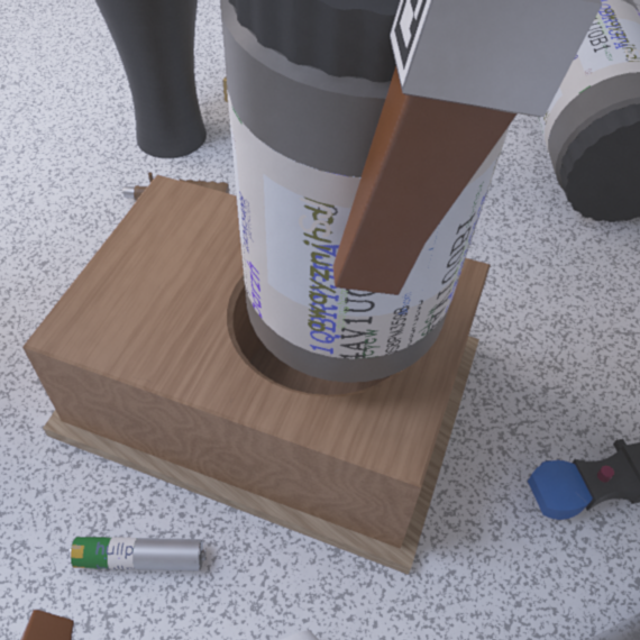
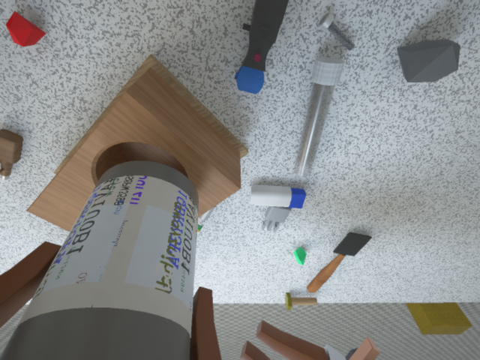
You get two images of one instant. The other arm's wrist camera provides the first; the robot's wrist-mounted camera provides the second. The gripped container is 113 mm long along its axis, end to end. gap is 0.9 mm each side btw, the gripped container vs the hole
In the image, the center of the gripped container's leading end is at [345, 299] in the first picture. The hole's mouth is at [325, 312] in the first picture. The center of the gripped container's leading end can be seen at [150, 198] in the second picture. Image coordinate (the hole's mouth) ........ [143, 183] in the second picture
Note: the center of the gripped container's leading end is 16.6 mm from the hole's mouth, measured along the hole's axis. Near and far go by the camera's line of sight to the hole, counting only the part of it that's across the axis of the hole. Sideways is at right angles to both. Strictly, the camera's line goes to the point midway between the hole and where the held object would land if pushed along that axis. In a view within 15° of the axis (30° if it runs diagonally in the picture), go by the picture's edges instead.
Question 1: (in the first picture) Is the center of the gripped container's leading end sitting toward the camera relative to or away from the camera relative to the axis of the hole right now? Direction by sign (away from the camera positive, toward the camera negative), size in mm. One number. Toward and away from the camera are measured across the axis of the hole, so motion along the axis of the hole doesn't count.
-7.8

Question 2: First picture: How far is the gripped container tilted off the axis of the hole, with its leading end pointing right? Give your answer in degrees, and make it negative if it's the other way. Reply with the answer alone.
-1

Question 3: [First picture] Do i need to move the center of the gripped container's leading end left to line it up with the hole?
yes

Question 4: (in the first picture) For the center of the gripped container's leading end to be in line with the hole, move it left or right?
left

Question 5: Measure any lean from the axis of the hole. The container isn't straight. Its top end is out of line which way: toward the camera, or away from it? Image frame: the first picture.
toward
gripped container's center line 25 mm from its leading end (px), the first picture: [351, 247]
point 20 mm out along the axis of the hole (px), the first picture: [328, 272]
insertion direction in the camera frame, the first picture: [0.01, 0.59, 0.80]
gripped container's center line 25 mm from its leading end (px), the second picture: [141, 228]
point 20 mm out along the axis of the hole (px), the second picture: [133, 203]
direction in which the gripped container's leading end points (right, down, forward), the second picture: [-0.08, -0.64, 0.77]
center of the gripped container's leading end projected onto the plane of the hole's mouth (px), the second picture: [156, 182]
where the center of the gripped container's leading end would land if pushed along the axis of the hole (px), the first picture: [342, 332]

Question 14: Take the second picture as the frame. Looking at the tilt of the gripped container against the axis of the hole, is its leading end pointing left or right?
left

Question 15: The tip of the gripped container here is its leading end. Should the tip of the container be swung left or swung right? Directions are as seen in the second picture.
It should be swung right.

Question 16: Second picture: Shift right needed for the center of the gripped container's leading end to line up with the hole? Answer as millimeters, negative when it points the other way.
-8.1

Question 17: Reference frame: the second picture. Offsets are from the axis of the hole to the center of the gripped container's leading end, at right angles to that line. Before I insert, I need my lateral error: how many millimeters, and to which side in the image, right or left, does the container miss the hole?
8.1 mm, right

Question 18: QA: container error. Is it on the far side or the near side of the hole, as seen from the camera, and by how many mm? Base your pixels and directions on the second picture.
Near side, 5.7 mm

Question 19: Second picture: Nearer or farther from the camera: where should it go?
farther
